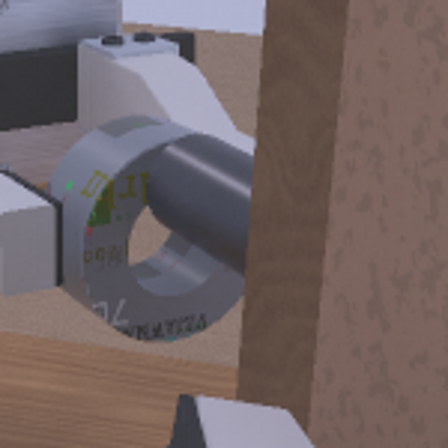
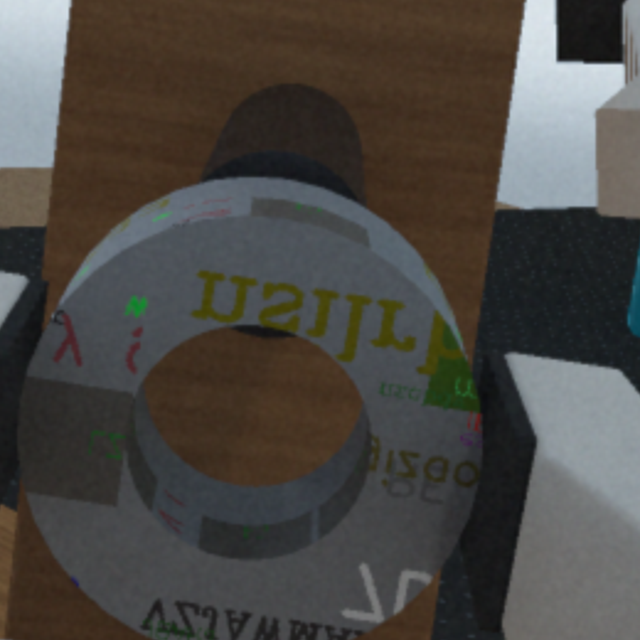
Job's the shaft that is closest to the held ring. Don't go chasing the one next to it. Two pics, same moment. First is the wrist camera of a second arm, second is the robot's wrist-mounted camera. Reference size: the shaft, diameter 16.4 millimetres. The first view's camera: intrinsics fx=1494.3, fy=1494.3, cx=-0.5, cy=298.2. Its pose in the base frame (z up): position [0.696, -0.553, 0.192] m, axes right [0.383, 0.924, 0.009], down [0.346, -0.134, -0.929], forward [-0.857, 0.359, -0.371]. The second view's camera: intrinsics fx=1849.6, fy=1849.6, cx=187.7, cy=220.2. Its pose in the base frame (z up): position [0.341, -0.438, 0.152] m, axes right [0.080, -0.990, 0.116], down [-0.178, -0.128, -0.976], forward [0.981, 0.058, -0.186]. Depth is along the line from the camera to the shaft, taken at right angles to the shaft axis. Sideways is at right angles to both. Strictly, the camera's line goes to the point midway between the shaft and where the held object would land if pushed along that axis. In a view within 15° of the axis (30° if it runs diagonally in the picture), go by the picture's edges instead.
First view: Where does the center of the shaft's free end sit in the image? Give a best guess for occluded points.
(191, 183)
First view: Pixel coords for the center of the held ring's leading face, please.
(178, 242)
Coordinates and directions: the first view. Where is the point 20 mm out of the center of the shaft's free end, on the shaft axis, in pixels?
(134, 150)
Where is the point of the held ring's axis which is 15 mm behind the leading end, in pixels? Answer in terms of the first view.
(134, 217)
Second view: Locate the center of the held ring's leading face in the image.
(254, 381)
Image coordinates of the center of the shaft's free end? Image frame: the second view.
(273, 245)
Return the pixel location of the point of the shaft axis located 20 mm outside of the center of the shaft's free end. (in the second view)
(264, 296)
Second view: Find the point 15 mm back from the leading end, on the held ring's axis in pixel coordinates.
(248, 437)
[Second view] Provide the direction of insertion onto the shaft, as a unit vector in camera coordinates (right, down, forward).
[0.08, -0.18, 0.98]
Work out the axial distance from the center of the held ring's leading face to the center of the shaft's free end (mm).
4 mm
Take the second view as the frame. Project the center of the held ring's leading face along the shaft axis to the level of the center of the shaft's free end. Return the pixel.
(255, 371)
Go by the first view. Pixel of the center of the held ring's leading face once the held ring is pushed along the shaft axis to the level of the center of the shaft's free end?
(188, 249)
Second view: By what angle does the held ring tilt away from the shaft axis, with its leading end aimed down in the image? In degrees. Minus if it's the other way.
-1
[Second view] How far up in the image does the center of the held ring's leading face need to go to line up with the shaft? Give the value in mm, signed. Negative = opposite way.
11
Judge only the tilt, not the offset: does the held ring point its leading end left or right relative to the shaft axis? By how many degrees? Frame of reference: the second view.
left, 1°
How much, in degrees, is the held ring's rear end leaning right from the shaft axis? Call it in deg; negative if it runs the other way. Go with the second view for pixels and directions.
1
